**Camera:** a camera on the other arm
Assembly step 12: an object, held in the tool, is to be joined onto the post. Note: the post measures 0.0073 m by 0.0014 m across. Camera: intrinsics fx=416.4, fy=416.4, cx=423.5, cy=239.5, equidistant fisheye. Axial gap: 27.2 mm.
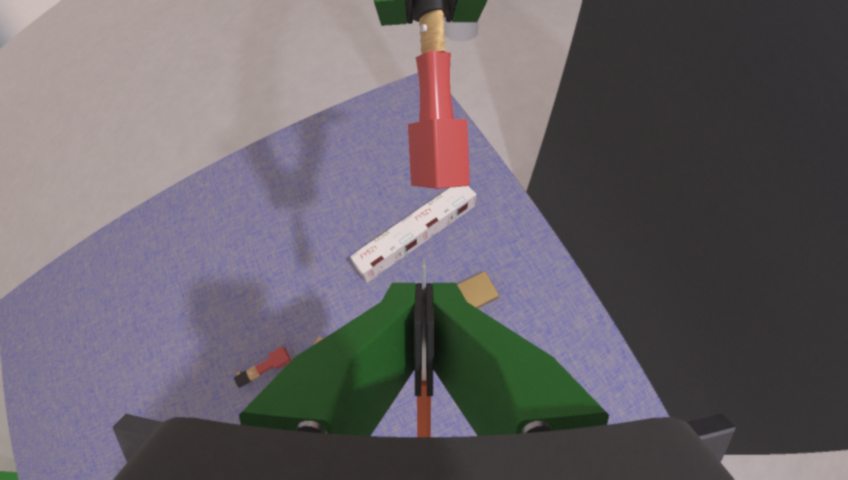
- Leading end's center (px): (439, 185)
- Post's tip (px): (423, 261)
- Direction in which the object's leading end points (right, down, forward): [0.05, 0.98, 0.21]
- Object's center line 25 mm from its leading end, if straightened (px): (439, 101)
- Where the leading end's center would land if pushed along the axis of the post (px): (438, 271)
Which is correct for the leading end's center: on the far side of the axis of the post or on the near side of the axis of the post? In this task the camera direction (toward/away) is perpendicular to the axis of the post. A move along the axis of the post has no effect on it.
Near side
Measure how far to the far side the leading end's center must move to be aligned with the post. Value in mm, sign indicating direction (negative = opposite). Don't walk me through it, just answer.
8.5
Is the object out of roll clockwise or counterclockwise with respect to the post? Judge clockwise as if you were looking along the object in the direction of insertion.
Counterclockwise
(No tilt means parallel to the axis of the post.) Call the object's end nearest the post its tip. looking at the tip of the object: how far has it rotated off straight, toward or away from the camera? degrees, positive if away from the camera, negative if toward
-5°
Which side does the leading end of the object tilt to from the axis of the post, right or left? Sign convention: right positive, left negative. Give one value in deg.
3
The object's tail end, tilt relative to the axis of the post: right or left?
Left
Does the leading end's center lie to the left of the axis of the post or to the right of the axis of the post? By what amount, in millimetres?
4.7 mm right
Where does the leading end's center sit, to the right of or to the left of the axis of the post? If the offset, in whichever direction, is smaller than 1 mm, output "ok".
Right
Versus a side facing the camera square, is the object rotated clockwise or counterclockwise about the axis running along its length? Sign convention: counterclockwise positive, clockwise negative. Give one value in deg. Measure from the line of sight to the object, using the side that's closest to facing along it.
30
